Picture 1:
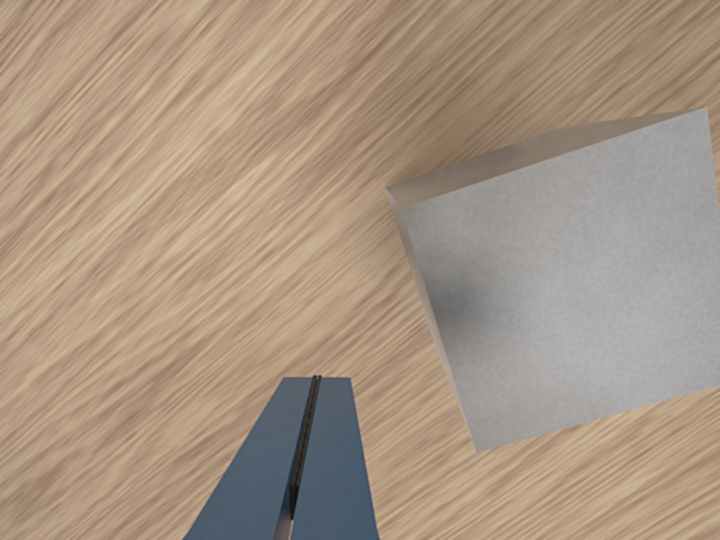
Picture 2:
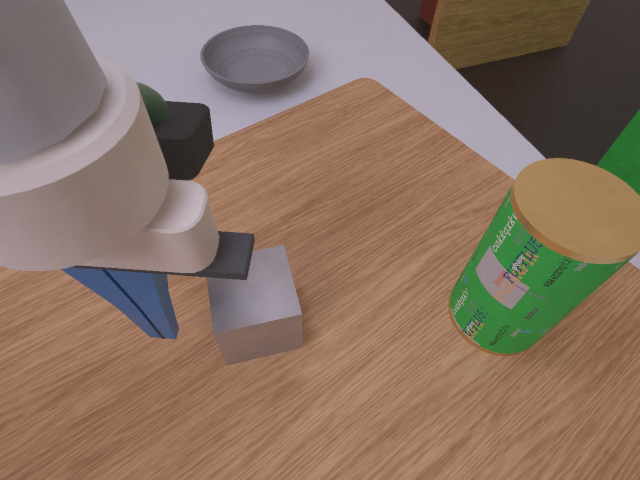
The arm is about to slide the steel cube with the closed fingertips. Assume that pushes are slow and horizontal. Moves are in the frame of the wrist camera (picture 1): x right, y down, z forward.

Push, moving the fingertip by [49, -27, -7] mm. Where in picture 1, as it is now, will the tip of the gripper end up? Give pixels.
[538, 274]

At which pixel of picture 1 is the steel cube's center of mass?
[526, 263]

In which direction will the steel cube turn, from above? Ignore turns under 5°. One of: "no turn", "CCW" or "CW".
no turn

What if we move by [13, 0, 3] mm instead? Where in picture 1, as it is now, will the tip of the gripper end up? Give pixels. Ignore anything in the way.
[371, 383]

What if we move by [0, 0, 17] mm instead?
[323, 370]

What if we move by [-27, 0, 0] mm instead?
[203, 387]
